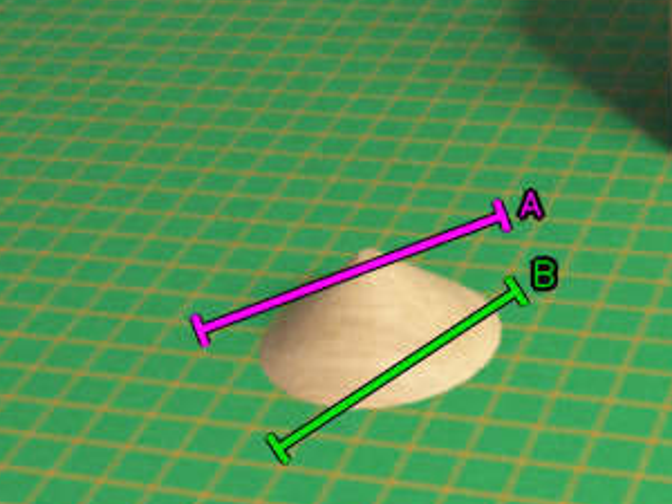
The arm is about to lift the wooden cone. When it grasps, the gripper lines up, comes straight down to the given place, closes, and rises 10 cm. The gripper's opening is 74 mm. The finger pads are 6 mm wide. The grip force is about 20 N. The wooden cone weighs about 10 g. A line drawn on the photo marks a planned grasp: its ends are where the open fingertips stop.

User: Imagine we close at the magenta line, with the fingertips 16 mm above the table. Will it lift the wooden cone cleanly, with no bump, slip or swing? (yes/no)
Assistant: no
